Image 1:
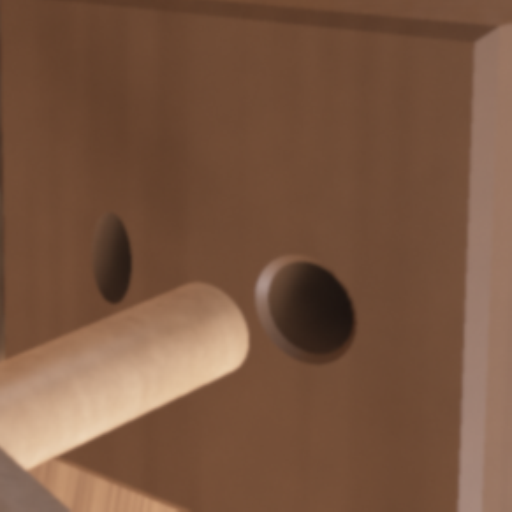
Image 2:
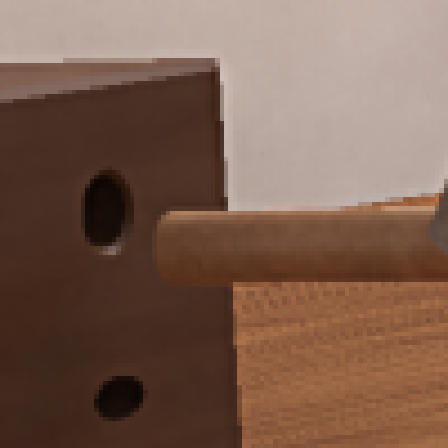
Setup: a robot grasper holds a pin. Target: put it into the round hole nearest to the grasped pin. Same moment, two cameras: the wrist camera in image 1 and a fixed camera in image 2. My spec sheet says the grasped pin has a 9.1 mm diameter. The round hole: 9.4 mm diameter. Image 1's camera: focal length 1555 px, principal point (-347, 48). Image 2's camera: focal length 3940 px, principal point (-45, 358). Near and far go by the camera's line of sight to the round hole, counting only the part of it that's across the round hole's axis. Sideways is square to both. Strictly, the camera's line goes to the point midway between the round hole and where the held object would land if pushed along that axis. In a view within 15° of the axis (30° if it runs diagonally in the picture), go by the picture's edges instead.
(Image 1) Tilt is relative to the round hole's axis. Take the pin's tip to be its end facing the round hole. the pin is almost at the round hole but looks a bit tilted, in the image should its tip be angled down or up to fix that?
its tip should be angled down.

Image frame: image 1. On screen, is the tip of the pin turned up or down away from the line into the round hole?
up

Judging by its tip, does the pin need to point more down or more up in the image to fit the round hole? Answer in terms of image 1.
down

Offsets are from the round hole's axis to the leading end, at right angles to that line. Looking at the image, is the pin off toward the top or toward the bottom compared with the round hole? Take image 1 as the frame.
It's off toward the top of the image.

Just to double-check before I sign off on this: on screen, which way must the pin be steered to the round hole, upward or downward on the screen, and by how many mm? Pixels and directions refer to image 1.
Downward, 2 mm

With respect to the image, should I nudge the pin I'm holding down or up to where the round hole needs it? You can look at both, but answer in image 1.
down

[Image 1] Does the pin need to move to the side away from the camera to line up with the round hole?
No
